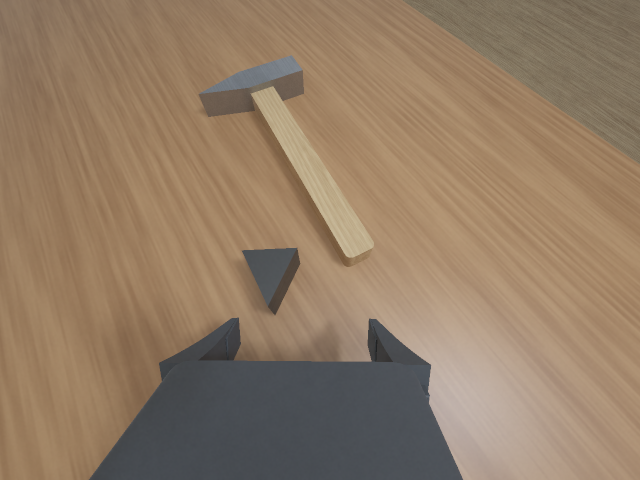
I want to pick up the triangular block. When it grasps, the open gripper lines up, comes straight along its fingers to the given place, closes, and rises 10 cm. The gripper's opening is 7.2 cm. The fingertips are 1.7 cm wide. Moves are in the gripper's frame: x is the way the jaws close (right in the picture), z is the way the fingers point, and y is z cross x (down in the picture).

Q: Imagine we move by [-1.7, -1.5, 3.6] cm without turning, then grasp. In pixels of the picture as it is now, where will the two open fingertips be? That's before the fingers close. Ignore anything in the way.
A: [228, 280] and [335, 281]

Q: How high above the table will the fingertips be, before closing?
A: 2.4 cm

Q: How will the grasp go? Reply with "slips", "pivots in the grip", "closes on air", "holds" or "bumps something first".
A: holds

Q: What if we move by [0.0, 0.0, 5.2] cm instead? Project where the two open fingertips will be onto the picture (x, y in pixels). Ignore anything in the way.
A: [259, 291] and [357, 291]

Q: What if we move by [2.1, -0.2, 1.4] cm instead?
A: [280, 315] and [398, 316]
